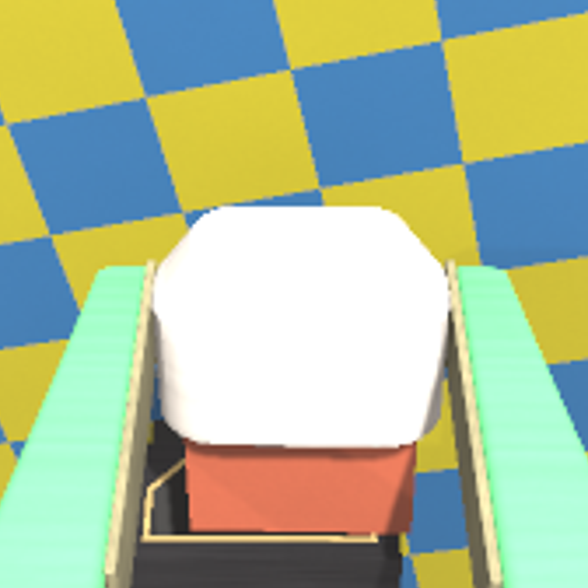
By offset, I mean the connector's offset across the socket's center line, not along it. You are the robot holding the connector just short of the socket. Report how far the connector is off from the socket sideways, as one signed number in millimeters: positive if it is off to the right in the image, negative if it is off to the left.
+4.4 mm
